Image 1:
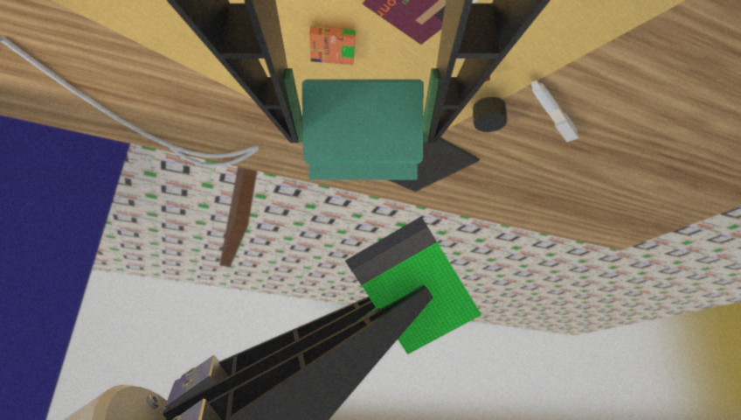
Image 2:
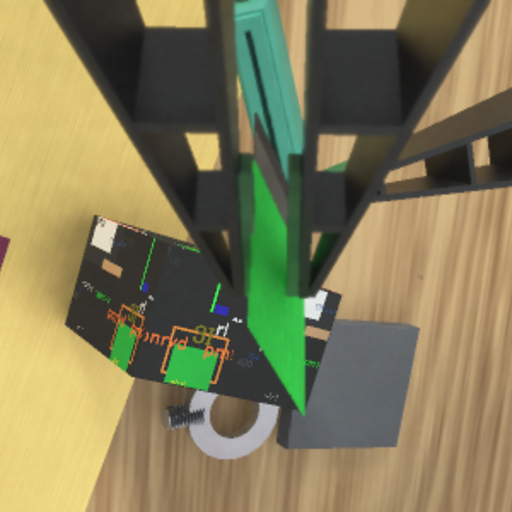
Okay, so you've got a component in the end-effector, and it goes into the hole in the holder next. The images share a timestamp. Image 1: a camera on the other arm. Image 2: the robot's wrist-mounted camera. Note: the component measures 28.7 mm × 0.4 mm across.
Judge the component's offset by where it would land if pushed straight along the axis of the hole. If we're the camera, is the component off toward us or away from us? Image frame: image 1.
toward us
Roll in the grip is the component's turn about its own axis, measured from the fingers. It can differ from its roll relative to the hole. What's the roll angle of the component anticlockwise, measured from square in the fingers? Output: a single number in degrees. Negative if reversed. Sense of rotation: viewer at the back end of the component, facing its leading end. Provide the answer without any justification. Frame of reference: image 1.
17
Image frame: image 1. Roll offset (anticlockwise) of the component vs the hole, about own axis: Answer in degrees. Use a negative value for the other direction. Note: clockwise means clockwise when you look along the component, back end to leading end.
3
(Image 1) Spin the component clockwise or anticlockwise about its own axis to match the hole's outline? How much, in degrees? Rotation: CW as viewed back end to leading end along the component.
3° clockwise
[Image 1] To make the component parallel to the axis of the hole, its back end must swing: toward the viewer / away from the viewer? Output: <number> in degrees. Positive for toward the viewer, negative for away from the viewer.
7
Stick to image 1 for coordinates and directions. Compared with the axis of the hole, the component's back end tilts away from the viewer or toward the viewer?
away
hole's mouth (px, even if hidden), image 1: (363, 179)
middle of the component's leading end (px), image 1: (382, 238)
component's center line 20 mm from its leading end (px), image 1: (414, 288)
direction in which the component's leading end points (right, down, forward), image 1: [-0.53, -0.82, -0.21]
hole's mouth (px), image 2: (266, 114)
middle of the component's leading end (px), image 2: (281, 172)
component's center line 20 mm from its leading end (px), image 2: (280, 267)
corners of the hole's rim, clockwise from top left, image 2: (244, 33), (250, 32), (286, 188), (280, 189)
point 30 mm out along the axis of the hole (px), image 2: (255, 157)
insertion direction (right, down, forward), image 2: [0.04, -0.51, 0.86]
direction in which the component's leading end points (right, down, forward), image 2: [0.01, -0.89, 0.46]
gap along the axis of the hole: 18.9 mm
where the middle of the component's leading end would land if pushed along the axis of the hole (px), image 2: (286, 143)
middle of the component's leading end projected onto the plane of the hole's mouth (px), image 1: (382, 179)
